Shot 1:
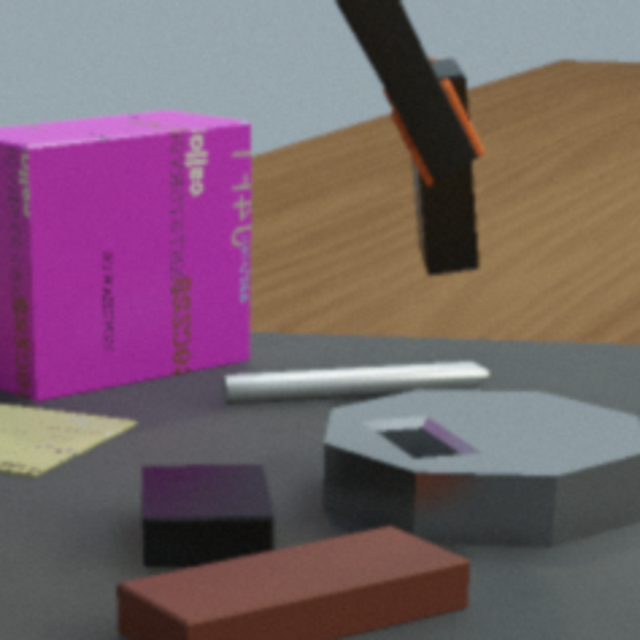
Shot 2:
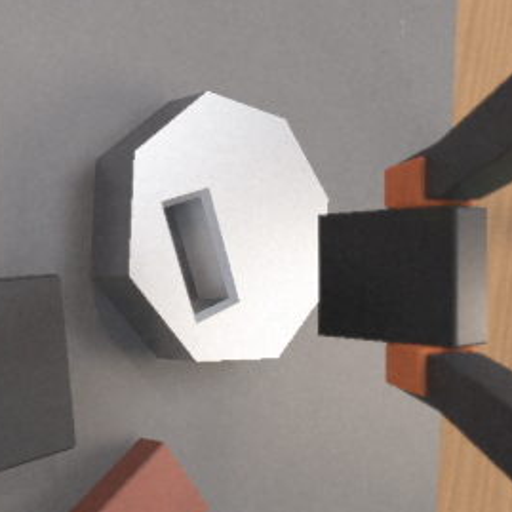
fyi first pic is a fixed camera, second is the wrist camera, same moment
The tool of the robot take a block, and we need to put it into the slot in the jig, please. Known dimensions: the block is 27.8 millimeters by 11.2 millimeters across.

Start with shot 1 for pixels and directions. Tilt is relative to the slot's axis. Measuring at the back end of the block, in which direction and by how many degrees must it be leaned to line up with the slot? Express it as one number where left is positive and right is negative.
-7°
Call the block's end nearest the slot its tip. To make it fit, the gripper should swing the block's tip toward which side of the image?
Left
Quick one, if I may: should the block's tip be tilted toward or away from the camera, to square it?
Toward
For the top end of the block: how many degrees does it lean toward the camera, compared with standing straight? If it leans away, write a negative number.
+2°
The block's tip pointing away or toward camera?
away
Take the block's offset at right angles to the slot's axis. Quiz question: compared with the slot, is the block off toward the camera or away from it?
Toward it
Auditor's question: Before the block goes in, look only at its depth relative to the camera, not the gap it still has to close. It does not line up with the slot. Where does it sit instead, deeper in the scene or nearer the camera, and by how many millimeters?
Nearer the camera, 6 mm
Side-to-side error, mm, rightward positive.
4 mm
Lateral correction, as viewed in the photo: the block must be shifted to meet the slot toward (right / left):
Left
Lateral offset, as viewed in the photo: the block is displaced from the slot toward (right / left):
Right
